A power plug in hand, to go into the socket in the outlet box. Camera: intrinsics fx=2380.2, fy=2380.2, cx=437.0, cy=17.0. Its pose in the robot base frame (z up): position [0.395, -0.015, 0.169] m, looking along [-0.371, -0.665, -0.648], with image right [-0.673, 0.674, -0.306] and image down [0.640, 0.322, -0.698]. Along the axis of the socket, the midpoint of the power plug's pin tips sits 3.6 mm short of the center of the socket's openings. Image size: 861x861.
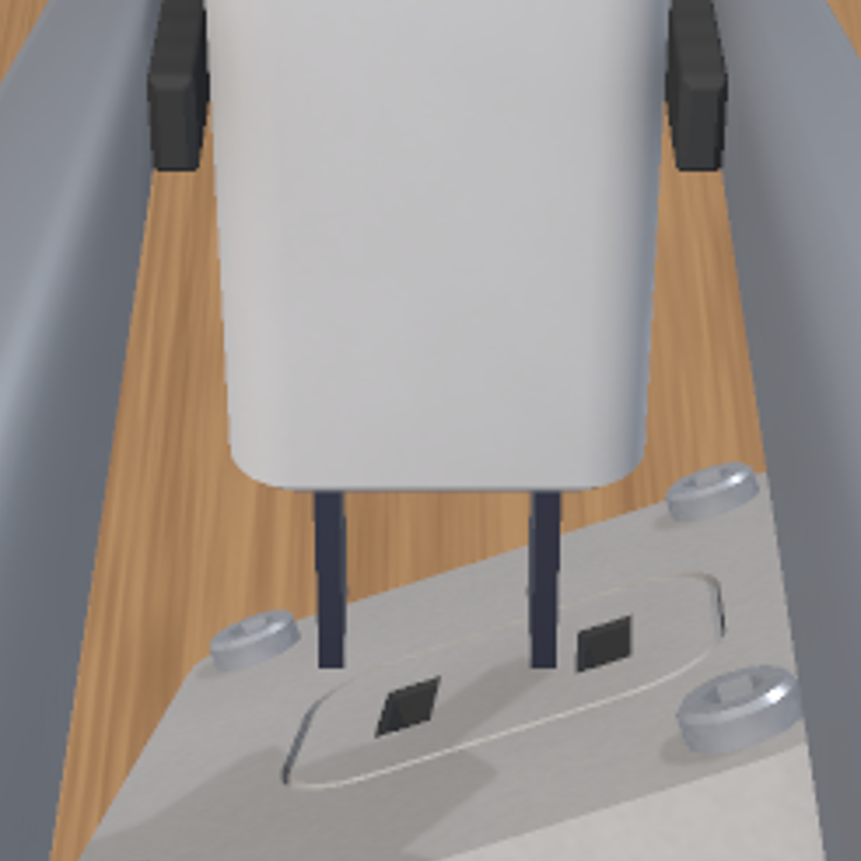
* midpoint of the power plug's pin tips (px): [437, 634]
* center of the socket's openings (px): [506, 674]
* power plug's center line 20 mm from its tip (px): [437, 375]
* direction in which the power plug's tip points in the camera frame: [0.00, 0.87, 0.50]
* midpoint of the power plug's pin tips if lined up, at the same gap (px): [486, 618]
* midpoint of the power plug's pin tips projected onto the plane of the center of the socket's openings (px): [457, 690]

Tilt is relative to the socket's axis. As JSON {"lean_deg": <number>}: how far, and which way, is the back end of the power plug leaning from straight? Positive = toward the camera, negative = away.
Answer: {"lean_deg": 31.7}

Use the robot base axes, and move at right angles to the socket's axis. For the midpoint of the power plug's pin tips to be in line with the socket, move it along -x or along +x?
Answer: -x

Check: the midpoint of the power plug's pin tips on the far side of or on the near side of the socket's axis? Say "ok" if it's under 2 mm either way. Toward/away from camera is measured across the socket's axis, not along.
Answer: ok

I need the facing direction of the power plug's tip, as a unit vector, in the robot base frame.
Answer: [0.37, -0.05, -0.93]

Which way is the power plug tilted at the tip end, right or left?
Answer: Left

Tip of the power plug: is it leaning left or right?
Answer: Left.

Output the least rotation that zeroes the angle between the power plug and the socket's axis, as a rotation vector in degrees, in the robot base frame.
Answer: [32, -4, 13]
